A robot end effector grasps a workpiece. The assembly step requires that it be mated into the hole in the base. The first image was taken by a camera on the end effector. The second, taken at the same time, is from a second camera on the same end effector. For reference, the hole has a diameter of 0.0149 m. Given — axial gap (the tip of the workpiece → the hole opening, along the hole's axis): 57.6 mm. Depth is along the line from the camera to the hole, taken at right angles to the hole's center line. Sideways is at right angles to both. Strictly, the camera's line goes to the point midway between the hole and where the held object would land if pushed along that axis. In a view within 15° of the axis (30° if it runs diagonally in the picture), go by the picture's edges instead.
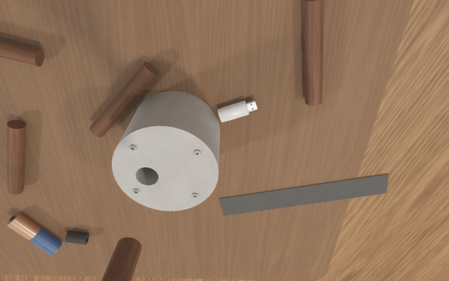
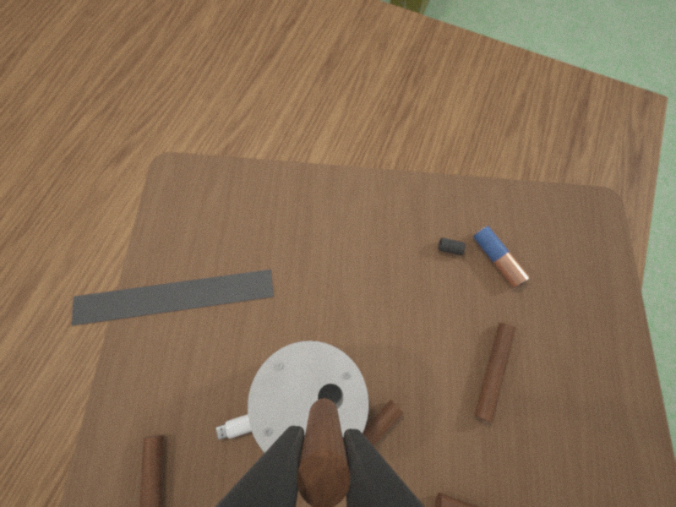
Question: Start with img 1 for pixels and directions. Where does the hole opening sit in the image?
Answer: (147, 176)
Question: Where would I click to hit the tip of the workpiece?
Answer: (129, 246)
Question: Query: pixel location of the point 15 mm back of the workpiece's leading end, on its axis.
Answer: (119, 272)
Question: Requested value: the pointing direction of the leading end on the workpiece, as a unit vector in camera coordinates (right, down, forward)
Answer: [0.00, -0.45, 0.89]
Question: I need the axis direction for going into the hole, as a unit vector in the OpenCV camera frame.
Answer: [0.01, -0.53, 0.85]
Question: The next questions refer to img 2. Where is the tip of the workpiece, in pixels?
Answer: (323, 414)
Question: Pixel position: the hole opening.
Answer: (330, 397)
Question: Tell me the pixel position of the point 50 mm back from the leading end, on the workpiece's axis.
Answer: (323, 452)
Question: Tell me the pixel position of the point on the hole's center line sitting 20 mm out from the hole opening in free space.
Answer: (331, 400)
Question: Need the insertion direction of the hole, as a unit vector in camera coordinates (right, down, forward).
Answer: [-0.04, 0.31, 0.95]
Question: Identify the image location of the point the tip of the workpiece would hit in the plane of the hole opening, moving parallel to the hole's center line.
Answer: (322, 401)
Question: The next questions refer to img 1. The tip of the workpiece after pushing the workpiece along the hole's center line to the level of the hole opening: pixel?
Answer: (153, 173)
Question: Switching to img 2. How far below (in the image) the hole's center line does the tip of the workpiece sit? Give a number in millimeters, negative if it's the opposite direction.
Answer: 2.5
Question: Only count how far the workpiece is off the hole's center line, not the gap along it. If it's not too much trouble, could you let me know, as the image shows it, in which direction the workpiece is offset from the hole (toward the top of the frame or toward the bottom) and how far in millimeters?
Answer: Toward the bottom of the frame, 2.5 mm
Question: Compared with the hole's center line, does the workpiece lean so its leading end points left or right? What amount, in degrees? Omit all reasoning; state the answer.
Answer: 0 degrees
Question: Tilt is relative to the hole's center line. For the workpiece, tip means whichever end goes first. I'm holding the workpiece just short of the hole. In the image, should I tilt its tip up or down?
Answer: Down
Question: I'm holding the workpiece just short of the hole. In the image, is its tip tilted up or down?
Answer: Up
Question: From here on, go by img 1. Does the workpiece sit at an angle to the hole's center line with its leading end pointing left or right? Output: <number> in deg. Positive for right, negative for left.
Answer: 2
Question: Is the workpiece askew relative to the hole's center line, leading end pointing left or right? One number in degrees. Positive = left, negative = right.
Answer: -2
